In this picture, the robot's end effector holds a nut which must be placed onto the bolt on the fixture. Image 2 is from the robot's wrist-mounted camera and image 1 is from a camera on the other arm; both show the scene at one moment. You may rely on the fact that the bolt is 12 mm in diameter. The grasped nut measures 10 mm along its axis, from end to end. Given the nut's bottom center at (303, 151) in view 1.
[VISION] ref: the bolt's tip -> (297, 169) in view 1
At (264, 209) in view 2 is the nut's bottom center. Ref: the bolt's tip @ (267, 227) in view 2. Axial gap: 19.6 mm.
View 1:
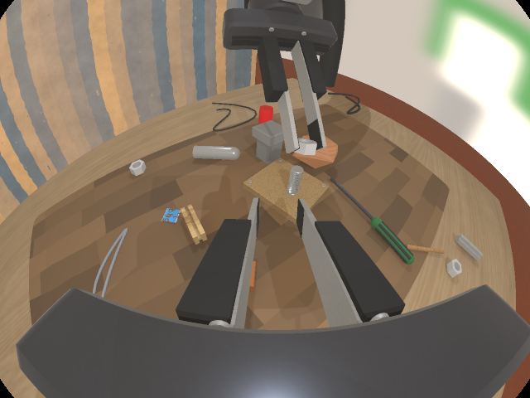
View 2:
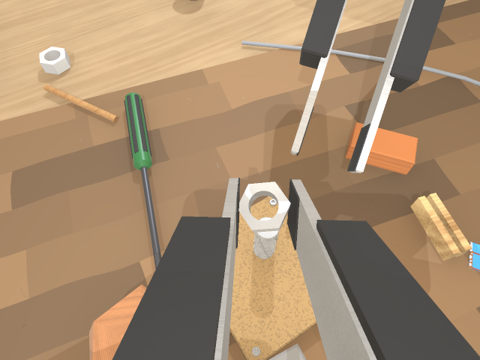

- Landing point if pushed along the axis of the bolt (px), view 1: (299, 168)
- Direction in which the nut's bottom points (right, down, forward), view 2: [0.11, 0.24, 0.96]
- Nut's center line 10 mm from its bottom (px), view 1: (305, 141)
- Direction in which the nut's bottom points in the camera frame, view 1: [-0.09, 0.86, 0.50]
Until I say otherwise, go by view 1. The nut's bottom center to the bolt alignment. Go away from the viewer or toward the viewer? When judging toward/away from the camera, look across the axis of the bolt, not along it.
Toward
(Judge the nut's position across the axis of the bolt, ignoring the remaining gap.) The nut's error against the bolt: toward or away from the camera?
Away
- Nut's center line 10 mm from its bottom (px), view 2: (263, 205)
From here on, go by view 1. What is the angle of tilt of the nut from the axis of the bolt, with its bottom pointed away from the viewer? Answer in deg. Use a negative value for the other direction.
-18
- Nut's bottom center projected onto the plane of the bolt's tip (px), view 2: (262, 227)
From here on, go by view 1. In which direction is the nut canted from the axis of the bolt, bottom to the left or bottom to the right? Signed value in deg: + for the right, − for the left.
3
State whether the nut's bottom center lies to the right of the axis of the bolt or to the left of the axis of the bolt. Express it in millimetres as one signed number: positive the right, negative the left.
2.0
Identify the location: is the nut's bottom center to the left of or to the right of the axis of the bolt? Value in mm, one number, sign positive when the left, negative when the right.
-2.0
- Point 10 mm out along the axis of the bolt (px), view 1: (299, 160)
